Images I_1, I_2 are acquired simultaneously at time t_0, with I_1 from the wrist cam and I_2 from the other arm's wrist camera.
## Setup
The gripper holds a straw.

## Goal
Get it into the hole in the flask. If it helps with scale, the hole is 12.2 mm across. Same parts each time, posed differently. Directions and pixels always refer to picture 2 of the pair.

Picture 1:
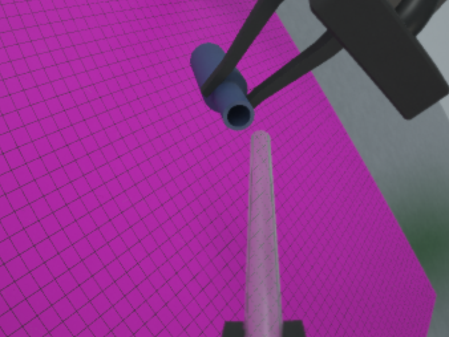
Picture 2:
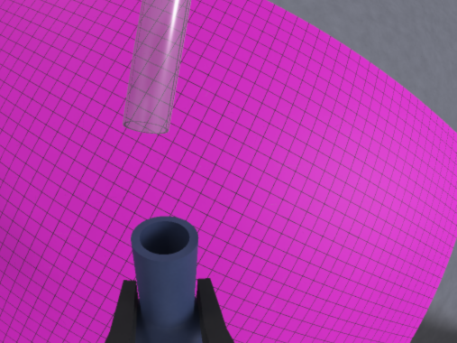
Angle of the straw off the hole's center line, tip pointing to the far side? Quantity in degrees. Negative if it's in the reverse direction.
-8.5

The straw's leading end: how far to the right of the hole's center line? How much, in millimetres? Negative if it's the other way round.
-3
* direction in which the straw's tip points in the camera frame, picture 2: [-0.17, 0.96, 0.21]

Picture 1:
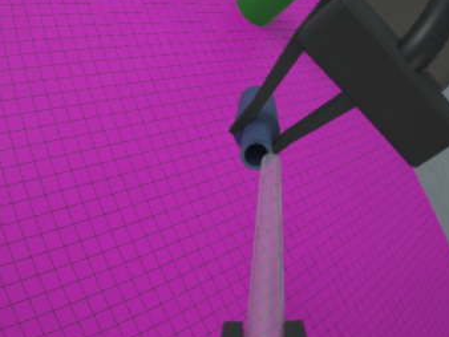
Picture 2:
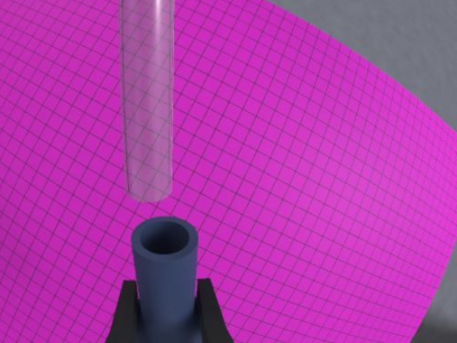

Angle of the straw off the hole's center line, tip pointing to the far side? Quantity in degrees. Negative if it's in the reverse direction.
-1.4

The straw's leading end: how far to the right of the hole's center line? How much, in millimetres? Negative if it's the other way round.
-3
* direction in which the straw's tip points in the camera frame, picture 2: [-0.01, 0.94, 0.34]
